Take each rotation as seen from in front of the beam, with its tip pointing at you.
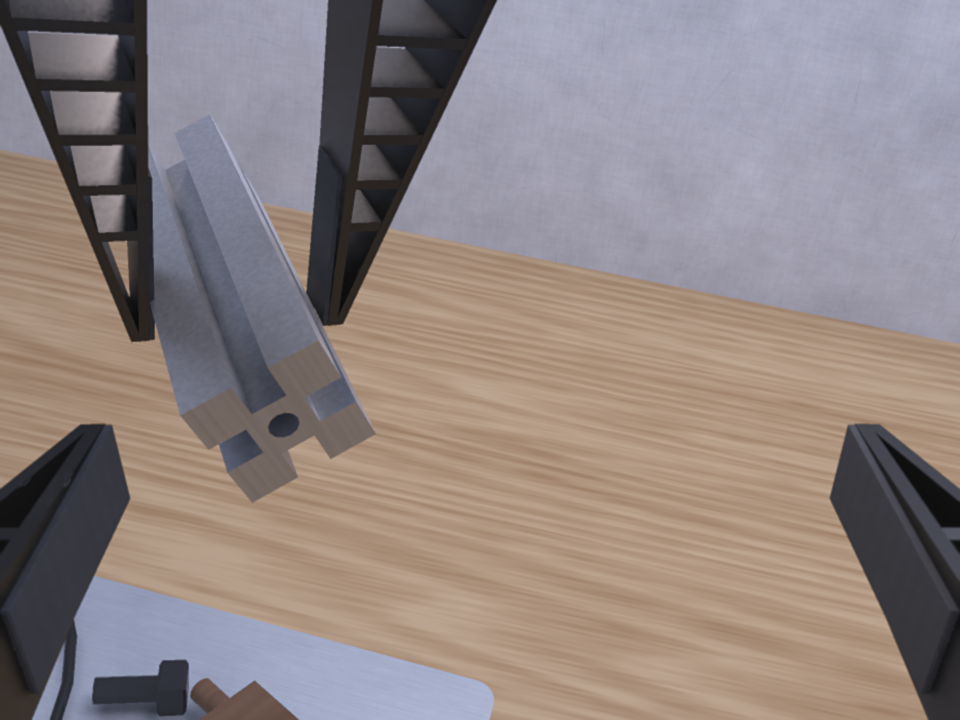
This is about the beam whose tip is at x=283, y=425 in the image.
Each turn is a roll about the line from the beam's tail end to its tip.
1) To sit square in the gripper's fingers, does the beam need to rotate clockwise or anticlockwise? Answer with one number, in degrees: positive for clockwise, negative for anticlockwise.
30

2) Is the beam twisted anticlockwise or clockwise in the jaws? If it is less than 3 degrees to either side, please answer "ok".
Anticlockwise

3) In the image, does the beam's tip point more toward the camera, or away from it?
Toward
